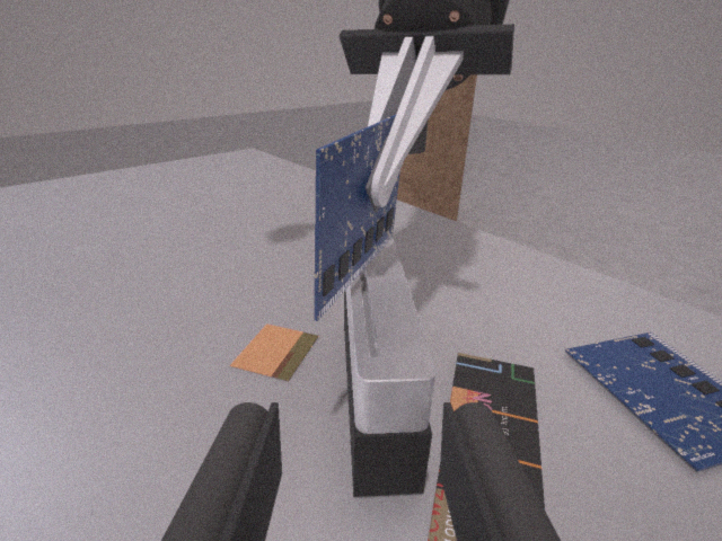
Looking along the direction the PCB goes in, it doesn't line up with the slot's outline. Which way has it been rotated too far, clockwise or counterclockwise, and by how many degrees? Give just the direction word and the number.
clockwise 27

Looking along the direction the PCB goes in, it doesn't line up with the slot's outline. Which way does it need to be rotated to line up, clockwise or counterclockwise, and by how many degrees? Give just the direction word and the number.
counterclockwise 27

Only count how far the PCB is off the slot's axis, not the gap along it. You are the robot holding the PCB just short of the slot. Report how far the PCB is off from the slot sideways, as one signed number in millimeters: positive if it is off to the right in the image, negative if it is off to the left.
-3.0 mm

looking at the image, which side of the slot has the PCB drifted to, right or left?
left

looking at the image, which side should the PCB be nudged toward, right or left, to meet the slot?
right

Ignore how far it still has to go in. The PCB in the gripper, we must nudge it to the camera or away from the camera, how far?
To the camera, 9.2 mm.

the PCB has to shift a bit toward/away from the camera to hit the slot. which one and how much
toward, 9.2 mm

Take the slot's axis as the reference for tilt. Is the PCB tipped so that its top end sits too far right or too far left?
right

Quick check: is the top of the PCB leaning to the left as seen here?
No.

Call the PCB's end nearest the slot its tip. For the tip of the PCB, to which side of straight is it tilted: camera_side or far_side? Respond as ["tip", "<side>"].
["tip", "far_side"]

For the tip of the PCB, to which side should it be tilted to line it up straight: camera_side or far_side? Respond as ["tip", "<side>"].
["tip", "camera_side"]
